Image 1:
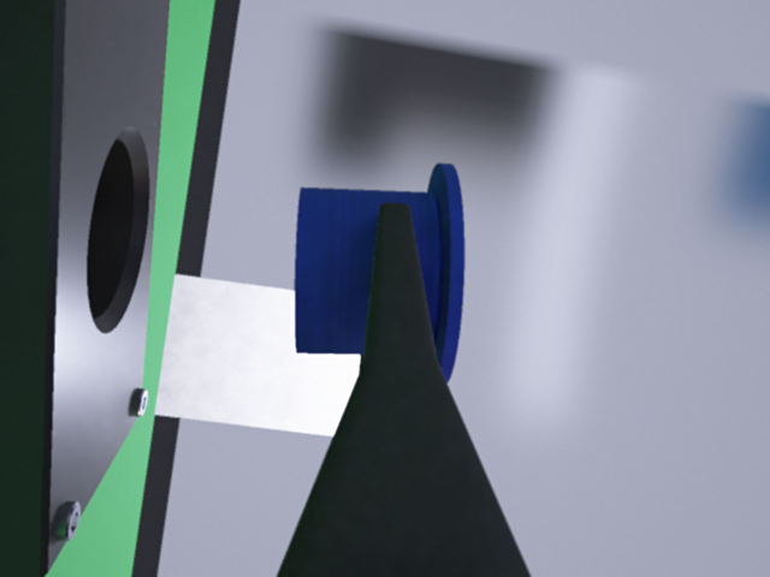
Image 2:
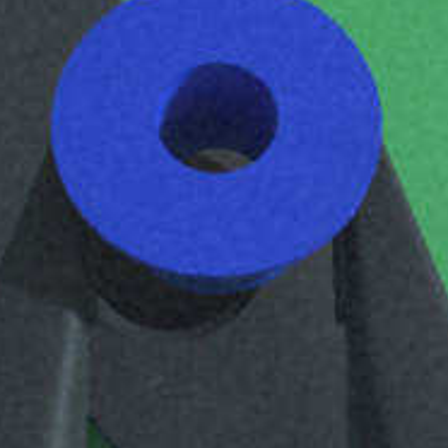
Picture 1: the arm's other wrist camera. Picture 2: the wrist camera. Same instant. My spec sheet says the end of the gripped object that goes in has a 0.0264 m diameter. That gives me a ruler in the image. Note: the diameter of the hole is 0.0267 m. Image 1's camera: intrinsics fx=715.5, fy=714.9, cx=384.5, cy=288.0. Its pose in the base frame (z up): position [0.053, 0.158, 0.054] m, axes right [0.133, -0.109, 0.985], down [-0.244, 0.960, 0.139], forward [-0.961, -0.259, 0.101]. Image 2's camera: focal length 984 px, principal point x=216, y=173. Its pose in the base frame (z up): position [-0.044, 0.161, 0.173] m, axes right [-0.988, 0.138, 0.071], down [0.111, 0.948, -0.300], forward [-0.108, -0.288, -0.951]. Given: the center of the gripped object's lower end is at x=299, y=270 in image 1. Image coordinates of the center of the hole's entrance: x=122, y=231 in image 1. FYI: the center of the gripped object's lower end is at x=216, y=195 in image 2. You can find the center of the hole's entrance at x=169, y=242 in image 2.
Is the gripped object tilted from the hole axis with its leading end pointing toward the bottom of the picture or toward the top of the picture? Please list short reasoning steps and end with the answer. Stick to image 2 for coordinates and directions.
Leading end at x=216, y=195
20 mm back along its center line: x=216, y=129
If it were straight, that would be at x=229, y=144
The difference has a component of 15.4 px toward the top of the picture
At about 8.55 px/mm, that's 15.4 / 8.55 = 1.8 mm
Its rear end leans asin(1.8 / 20) = 5° that way, so its leading end points toward the bottom of the picture
=> Down

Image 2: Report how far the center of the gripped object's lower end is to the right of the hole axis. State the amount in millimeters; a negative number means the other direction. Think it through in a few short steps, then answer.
Leading end at x=216, y=195, hole at x=169, y=242
Gap along the axis ≈ 26.5 mm
Pushed straight in, it lands at x=204, y=243
Its miss has a component of 34.8 px right
Scale that way ≈ 6.46 px/mm
Offset = 34.8 / 6.46 = 5.4 mm
=> 5.4

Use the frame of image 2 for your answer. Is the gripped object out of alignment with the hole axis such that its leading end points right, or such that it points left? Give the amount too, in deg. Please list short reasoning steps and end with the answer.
Leading end at x=216, y=195
20 mm back along its center line: x=216, y=129
If it were straight, that would be at x=229, y=144
The difference has a component of 12.7 px left
At about 9.04 px/mm, that's 12.7 / 9.04 = 1.4 mm
Its rear end leans asin(1.4 / 20) = 4° that way, so its leading end points right
=> Right, 4°

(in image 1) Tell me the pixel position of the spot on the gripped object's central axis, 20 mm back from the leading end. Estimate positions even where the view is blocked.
x=424, y=274

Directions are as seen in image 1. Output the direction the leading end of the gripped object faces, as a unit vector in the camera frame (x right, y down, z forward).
[-1.00, -0.03, -0.07]

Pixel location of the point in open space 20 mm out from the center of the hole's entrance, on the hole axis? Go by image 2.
x=173, y=208

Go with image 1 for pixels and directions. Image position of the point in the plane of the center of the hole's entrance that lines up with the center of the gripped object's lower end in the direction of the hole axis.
x=128, y=246

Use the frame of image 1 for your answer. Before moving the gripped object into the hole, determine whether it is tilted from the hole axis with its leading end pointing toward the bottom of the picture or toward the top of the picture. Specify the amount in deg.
Down, 6°

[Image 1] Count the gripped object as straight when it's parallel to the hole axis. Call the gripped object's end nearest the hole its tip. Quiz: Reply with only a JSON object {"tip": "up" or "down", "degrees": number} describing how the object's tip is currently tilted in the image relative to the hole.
{"tip": "down", "degrees": 6}
